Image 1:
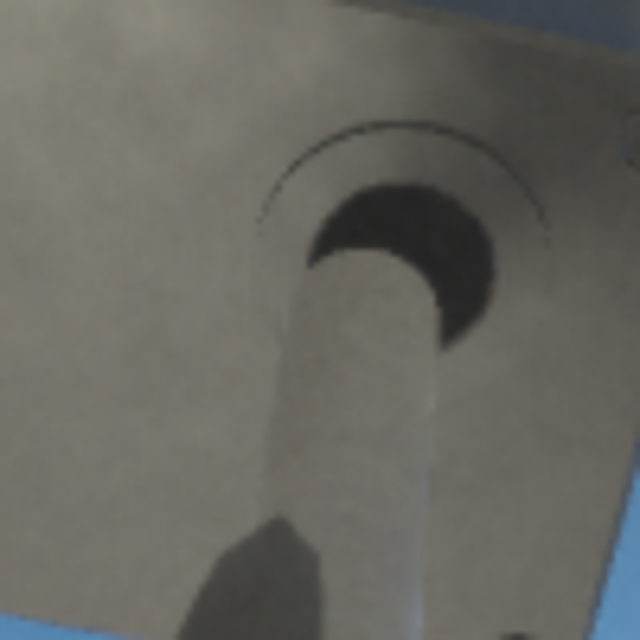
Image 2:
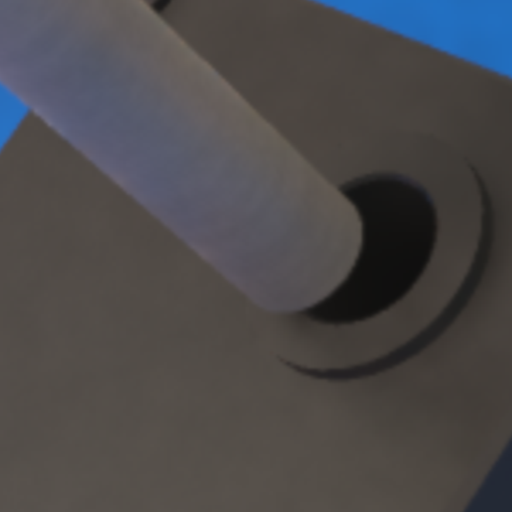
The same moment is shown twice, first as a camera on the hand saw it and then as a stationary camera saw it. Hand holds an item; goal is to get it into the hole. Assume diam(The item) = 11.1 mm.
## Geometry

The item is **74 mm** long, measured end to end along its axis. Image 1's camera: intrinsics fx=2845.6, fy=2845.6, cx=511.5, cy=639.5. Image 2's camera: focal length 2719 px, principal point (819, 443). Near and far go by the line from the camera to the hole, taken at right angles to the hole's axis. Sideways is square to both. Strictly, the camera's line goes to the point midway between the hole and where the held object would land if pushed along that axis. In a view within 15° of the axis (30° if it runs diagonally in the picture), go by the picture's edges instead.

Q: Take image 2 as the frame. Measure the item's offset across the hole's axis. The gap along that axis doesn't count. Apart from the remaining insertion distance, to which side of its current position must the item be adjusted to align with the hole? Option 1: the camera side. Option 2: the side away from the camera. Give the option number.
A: 1
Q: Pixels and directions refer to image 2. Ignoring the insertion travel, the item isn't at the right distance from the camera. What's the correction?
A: Bring it closer to the camera.
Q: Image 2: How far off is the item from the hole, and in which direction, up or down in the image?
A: 3.5 mm down
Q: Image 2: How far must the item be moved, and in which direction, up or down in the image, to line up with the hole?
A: 3.5 mm up
